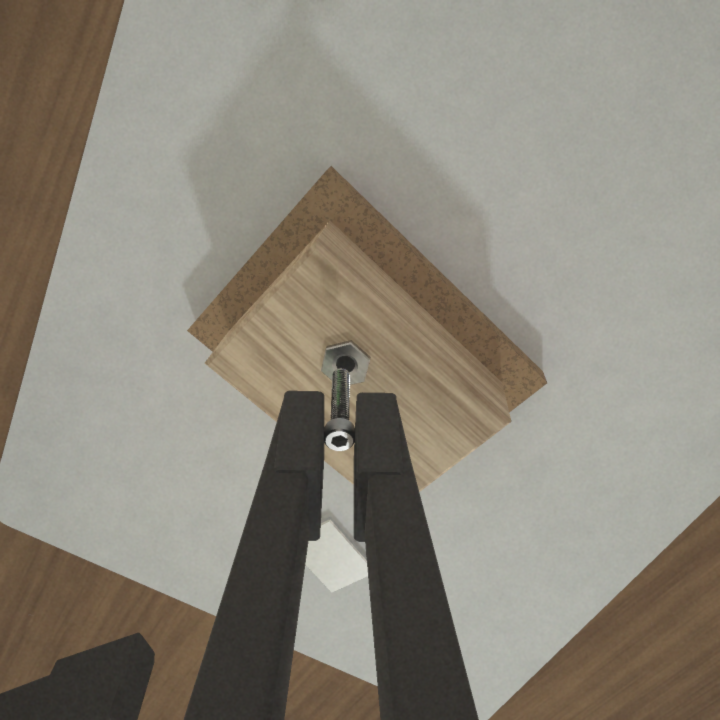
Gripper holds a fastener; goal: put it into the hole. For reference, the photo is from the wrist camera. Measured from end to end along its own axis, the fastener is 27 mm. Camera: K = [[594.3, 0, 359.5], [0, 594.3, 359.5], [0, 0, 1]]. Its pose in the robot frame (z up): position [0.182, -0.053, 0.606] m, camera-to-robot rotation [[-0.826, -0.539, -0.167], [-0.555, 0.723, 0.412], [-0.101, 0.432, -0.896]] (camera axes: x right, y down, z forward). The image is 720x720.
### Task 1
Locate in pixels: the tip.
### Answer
[341, 374]
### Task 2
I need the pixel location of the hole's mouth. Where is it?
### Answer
[345, 366]
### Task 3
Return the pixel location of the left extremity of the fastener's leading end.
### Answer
[332, 373]
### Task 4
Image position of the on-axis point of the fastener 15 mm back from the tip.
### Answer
[340, 410]
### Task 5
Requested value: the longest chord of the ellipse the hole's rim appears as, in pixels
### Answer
19
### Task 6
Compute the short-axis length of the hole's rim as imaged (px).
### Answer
17
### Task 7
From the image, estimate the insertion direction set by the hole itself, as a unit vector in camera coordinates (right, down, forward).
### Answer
[0.10, -0.43, 0.90]
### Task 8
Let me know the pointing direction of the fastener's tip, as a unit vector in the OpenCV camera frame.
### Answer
[-0.01, -0.60, 0.80]
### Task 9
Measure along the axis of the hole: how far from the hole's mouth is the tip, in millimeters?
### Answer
10.7 mm
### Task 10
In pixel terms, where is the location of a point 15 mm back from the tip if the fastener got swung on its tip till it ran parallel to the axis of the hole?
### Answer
[333, 400]
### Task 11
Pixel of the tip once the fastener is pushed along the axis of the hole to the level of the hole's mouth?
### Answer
[345, 358]
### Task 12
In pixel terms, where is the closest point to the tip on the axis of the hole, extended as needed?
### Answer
[340, 382]
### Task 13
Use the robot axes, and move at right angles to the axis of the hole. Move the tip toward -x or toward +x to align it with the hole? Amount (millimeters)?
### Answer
1.2 mm -x
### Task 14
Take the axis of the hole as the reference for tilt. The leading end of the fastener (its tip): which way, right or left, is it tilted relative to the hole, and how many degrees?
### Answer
Left, 9°
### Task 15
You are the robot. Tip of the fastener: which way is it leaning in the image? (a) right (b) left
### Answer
b
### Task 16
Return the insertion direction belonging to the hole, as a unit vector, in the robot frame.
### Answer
[0.00, 0.00, -1.00]
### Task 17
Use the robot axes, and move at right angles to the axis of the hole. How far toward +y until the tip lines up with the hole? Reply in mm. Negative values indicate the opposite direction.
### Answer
2.2
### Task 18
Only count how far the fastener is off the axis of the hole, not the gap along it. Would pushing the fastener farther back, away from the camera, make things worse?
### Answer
No
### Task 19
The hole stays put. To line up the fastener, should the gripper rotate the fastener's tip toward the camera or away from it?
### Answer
Rotate the tip 9° away from the camera.
